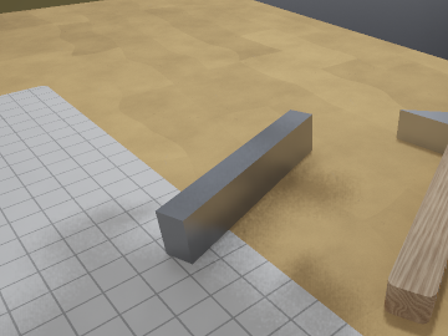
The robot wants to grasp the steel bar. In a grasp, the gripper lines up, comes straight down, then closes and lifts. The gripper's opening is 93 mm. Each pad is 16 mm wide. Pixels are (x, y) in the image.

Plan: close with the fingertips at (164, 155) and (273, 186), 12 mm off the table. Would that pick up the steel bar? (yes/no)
yes
